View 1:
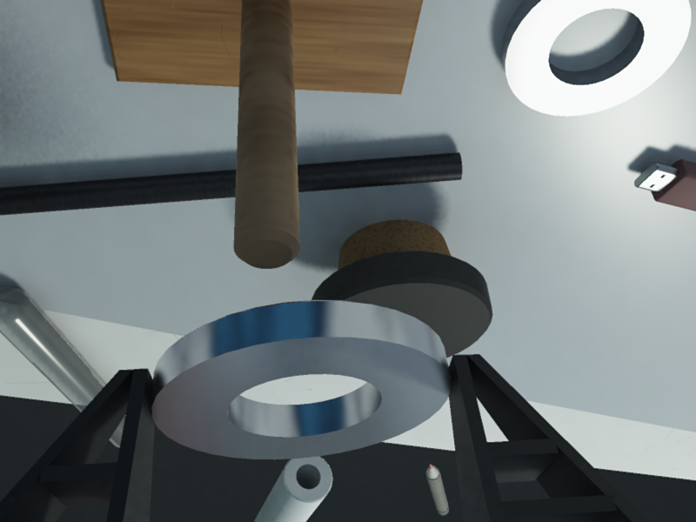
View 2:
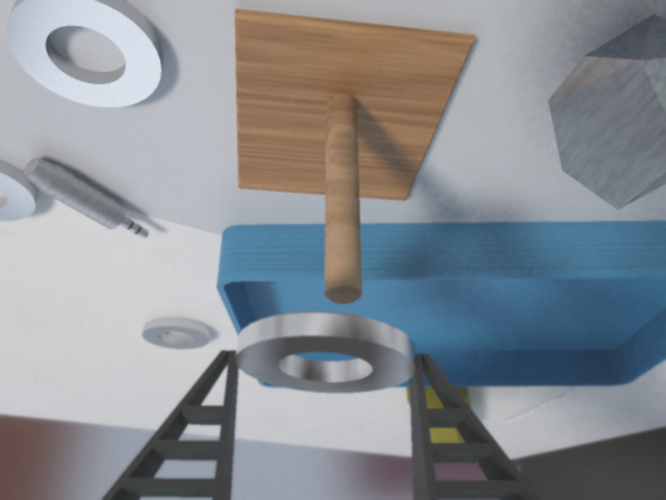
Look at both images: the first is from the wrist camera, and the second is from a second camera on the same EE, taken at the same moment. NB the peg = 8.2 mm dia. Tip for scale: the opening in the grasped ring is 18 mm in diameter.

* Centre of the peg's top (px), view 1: [267, 254]
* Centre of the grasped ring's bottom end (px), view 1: [302, 374]
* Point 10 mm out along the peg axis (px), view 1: [267, 325]
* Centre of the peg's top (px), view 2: [343, 298]
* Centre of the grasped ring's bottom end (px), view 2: [326, 346]
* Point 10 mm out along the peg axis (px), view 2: [343, 342]
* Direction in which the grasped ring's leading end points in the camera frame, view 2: [0.05, -0.87, 0.49]
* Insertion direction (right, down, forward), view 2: [0.00, -0.87, 0.49]
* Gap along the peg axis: 13 mm
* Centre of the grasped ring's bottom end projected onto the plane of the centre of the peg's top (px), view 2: [326, 285]
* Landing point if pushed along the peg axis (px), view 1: [299, 281]
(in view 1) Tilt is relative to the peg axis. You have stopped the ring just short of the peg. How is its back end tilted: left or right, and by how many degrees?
Right, 2.7°
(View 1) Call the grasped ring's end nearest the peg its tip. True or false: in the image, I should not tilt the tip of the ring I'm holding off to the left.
True
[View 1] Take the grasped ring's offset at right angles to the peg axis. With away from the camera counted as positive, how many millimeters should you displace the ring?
-6 mm
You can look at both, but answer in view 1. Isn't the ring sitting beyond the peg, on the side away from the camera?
Yes
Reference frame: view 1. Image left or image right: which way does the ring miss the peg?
Image right
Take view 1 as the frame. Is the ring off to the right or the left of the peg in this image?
The right
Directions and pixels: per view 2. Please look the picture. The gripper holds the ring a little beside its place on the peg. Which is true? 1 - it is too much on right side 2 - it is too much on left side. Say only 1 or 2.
2
